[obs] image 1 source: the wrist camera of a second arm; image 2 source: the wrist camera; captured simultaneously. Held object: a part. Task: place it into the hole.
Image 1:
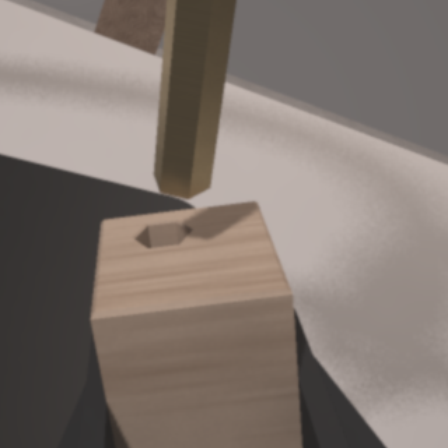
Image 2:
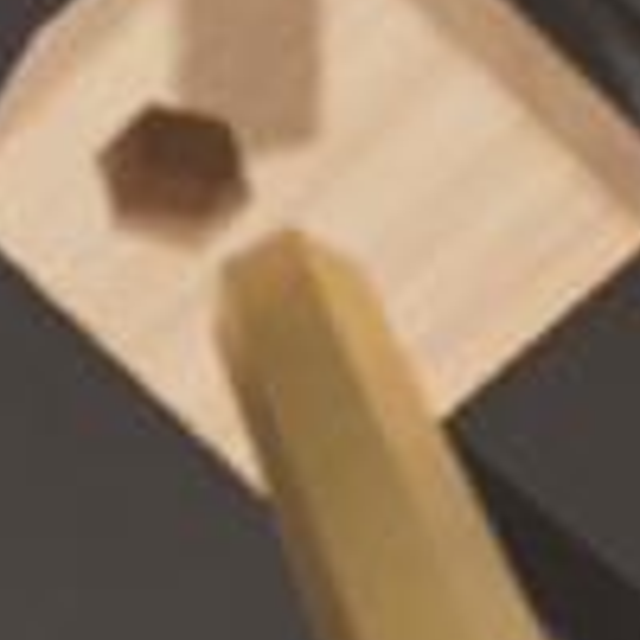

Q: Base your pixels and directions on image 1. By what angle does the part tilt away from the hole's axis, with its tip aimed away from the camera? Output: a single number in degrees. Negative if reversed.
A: 13
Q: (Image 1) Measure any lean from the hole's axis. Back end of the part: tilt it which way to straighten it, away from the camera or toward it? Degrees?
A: Away from the camera, 13°
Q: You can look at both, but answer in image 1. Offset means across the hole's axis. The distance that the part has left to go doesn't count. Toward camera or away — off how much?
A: 7.2 mm toward the camera.
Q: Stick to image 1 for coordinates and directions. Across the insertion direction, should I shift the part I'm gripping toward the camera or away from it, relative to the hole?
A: I should shift it away from the camera.
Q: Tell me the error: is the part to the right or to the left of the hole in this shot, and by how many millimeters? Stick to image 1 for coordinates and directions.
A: To the right, 4.1 millimeters
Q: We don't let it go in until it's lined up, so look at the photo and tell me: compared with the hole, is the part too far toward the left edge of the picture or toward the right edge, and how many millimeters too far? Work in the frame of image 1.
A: Toward the right edge, 4.1 mm
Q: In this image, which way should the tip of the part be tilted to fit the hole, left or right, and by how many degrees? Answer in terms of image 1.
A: Right, 10 degrees
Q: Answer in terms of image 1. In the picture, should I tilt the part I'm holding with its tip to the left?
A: No
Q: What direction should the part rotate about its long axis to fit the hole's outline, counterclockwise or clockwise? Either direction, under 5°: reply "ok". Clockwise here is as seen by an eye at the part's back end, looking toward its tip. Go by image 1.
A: counterclockwise
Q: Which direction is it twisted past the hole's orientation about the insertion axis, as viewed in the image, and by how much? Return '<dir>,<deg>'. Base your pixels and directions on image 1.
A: clockwise,20
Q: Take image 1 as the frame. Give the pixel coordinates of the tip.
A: x=181, y=184
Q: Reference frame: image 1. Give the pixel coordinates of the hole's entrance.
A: x=162, y=233
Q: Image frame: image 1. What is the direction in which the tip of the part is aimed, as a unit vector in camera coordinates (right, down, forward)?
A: [-0.07, 0.82, 0.57]
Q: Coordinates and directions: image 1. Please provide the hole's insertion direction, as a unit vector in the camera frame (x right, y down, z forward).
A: [0.12, 0.92, 0.37]
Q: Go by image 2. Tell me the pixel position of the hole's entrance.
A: x=172, y=178
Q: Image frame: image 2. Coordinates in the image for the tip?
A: x=284, y=296
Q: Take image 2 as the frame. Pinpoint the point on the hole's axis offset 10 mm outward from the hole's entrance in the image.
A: x=145, y=243
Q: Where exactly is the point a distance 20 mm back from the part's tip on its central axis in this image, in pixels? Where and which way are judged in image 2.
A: x=354, y=465
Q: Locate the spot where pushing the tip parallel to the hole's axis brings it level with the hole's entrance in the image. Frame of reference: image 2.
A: x=308, y=215
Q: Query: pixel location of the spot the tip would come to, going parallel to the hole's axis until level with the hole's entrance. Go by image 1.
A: x=189, y=250
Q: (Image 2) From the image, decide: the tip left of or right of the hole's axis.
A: right
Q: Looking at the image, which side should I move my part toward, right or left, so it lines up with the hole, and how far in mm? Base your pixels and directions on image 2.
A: Left, 8.3 mm
